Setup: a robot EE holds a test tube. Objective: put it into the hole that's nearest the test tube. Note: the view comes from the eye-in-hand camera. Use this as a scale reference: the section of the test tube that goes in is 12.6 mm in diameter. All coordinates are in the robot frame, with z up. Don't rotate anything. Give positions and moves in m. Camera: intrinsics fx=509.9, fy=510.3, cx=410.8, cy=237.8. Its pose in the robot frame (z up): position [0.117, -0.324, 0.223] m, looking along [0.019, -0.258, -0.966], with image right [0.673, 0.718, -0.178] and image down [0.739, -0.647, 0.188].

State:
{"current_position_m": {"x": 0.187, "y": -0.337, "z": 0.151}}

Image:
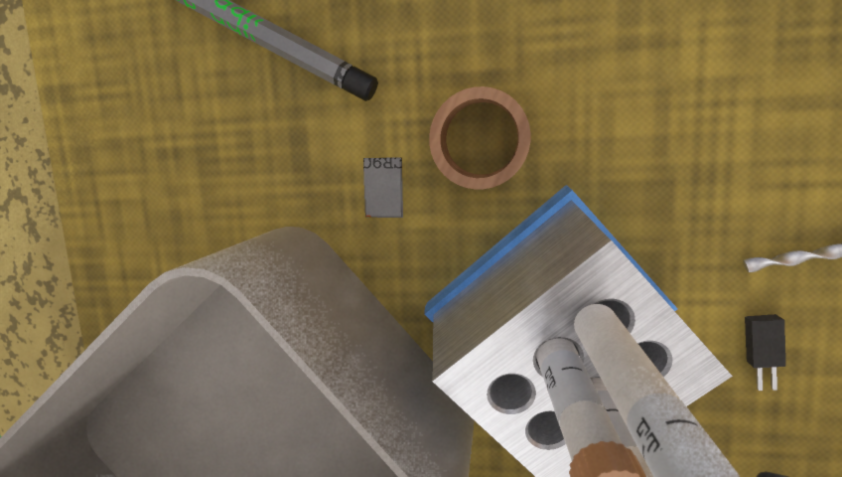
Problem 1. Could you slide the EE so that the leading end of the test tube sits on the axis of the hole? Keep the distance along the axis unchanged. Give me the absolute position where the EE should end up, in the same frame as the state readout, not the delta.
{"x": 0.191, "y": -0.334, "z": 0.150}
